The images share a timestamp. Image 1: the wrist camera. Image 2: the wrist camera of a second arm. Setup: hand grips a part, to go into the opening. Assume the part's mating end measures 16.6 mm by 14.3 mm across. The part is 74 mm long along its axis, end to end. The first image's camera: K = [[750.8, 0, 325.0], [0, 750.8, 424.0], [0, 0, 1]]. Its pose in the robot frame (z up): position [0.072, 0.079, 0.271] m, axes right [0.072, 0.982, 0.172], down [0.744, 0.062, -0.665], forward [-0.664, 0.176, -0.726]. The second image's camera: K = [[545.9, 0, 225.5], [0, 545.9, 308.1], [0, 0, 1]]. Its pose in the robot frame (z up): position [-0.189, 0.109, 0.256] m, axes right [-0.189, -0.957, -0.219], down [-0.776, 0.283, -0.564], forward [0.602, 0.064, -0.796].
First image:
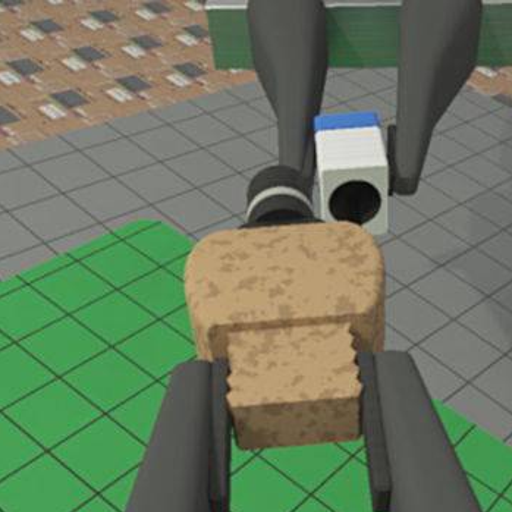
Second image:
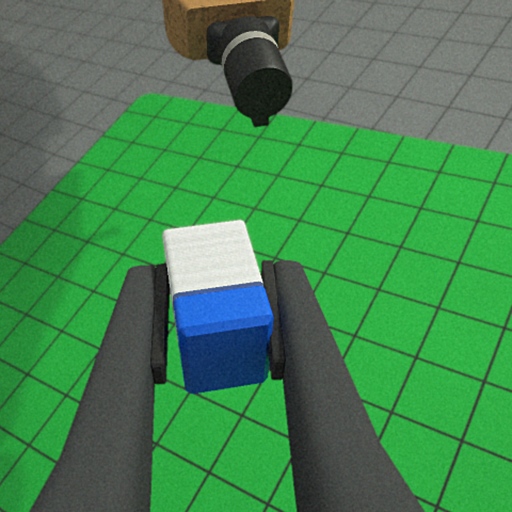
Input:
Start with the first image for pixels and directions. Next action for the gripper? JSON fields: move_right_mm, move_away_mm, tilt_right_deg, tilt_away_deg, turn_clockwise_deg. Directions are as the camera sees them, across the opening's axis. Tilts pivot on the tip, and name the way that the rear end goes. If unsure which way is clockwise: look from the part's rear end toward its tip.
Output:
{"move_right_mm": 18.1, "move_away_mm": 23.7, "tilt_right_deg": -2, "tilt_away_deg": 7, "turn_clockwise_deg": -1}
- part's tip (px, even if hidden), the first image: (279, 194)
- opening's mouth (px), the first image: (354, 203)
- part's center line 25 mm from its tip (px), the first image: (283, 253)
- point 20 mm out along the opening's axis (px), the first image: (362, 249)
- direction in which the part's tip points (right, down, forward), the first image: [-0.08, -0.68, 0.73]
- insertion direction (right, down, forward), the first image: [-0.07, -0.77, 0.63]
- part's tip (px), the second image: (263, 94)
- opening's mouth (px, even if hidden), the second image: (205, 261)
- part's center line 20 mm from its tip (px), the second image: (244, 45)
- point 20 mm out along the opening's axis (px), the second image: (192, 205)
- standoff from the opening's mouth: 28.0 mm
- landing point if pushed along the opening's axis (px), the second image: (295, 165)
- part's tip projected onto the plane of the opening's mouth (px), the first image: (276, 128)
